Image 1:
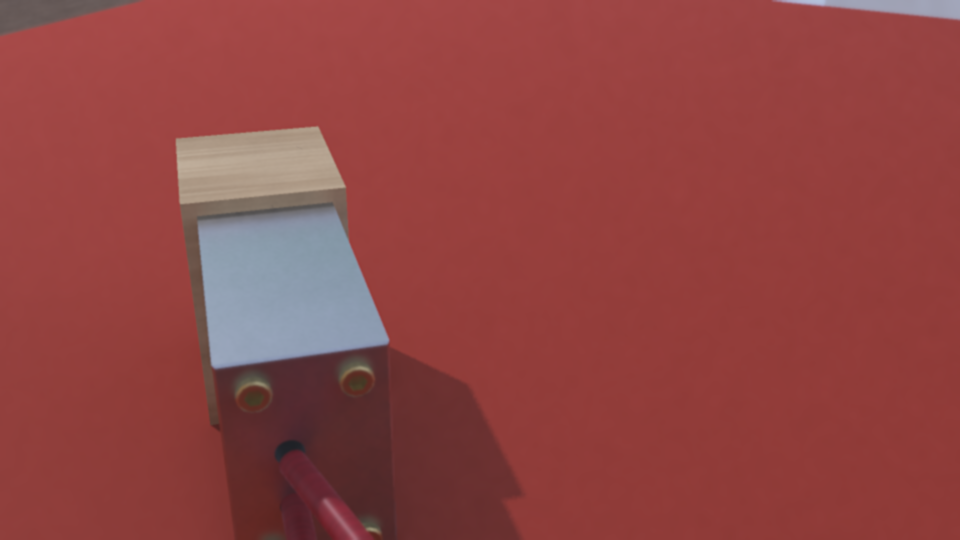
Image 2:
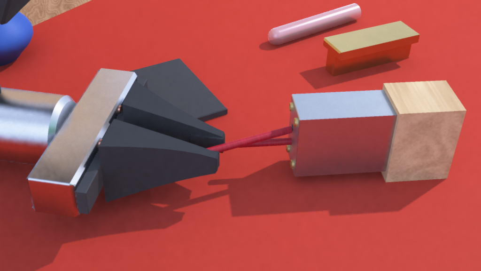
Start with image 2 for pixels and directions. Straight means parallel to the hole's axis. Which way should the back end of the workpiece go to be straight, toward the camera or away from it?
Away from the camera, by 14°.
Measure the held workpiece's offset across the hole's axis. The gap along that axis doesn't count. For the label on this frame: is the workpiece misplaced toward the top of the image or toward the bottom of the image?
Bottom
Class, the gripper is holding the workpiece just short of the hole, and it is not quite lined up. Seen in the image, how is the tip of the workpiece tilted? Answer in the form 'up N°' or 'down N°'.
up 11°
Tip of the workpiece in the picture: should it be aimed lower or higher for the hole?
lower
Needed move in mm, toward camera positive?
0.7 mm
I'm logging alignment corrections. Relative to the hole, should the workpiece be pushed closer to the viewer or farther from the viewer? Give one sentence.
It should be pushed closer to the viewer.
